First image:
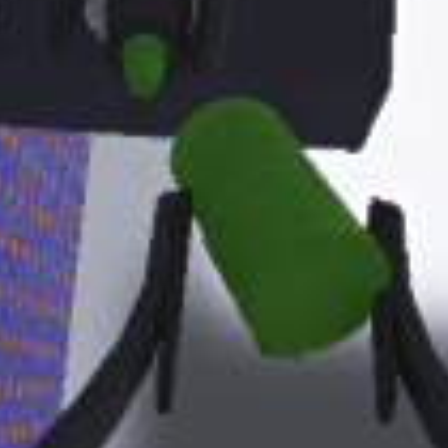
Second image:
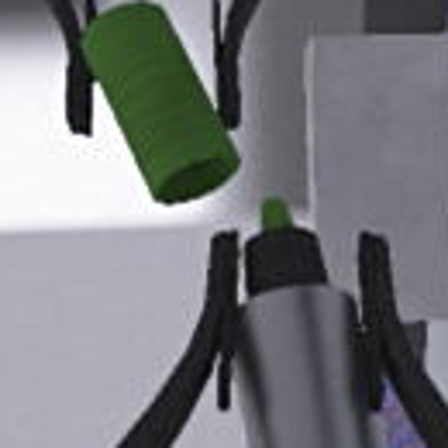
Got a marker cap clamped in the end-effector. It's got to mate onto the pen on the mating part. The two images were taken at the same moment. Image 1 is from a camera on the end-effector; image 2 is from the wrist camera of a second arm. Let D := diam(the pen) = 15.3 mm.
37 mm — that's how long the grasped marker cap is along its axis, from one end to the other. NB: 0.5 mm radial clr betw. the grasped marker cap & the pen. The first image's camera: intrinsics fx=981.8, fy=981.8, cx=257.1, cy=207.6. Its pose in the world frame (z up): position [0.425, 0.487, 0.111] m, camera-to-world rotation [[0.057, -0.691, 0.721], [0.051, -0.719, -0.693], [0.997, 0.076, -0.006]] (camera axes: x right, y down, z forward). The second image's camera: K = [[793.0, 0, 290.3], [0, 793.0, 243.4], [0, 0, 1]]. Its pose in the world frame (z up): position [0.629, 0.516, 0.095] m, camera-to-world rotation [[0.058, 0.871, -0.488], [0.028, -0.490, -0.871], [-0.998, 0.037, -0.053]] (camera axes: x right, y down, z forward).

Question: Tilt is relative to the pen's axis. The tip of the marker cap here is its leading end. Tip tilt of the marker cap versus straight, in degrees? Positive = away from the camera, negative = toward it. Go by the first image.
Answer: +10°

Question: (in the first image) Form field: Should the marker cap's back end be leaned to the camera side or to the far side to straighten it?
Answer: The back end should be leaned 10° to the far side.

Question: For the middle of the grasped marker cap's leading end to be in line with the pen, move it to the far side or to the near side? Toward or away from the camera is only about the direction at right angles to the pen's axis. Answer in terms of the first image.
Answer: near side

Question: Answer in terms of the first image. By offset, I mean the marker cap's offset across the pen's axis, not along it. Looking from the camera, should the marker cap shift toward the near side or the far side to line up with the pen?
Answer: Near side

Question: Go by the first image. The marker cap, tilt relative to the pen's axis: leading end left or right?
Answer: left

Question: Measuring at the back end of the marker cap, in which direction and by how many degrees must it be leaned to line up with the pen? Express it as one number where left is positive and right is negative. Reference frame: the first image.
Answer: +17°
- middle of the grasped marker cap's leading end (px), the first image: [228, 152]
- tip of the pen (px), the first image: [143, 86]
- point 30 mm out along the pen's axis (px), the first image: [132, 218]
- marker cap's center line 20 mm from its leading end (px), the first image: [274, 222]
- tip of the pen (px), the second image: [273, 204]
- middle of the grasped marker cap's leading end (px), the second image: [197, 180]
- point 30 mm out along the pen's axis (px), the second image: [252, 80]
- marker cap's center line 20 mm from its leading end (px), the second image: [157, 98]
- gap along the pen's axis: 10.3 mm
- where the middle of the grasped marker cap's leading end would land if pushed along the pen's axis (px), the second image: [202, 225]
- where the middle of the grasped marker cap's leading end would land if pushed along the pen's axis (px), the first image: [227, 110]
